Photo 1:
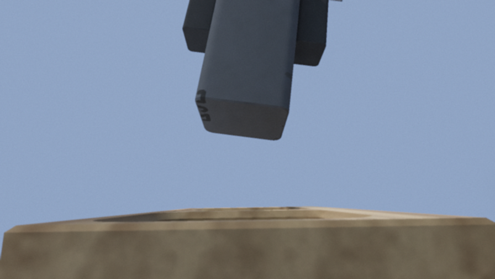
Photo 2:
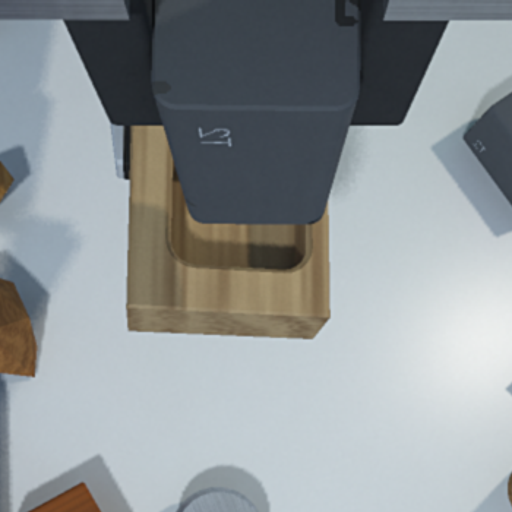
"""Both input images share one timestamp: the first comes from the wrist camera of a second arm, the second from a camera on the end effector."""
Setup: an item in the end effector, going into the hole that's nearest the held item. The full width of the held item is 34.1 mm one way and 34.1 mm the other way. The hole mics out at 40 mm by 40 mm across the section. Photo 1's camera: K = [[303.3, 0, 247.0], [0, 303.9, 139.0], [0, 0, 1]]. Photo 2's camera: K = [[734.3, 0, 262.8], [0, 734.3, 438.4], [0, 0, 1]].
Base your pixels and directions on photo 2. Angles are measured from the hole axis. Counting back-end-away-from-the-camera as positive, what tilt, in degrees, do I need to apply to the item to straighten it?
10 degrees

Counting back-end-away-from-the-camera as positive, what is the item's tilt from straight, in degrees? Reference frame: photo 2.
-10 degrees

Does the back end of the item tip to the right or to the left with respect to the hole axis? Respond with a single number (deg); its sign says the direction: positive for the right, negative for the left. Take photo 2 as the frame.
-6

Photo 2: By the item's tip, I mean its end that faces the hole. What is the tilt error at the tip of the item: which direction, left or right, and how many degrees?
Right, 6°

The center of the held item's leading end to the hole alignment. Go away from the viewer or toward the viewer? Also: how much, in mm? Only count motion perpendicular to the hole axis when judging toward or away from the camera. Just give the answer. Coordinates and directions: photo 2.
4.8 mm away

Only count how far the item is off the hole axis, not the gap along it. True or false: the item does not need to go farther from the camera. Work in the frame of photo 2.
False
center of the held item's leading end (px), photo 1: (241, 122)
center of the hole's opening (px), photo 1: (242, 208)
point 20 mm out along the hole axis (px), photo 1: (241, 153)
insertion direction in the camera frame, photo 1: [0.02, 0.98, -0.20]
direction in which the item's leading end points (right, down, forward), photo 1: [-0.13, 0.93, -0.34]
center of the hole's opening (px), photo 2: (240, 200)
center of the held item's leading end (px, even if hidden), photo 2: (256, 156)
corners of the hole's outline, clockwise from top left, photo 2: (173, 131), (306, 143), (307, 269), (170, 261)
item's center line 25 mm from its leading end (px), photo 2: (256, 111)
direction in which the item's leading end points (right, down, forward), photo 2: [-0.01, 0.01, 1.00]
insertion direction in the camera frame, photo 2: [-0.16, 0.15, 0.98]
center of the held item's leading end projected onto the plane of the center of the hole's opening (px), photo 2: (240, 216)
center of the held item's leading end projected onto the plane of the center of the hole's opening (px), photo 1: (243, 208)

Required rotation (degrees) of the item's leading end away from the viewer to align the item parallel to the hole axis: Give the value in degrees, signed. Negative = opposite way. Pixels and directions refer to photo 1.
8

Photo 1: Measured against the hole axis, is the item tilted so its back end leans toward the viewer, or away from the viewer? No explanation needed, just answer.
away
